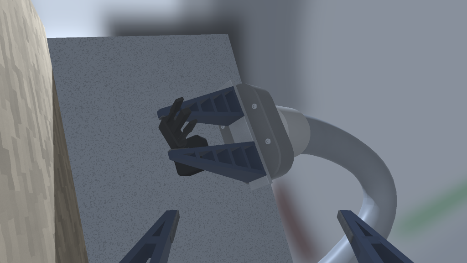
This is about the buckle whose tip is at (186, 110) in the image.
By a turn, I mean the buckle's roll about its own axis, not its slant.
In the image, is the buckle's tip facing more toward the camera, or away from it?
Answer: toward

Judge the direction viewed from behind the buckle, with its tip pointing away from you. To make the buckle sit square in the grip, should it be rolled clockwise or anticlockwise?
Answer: anticlockwise
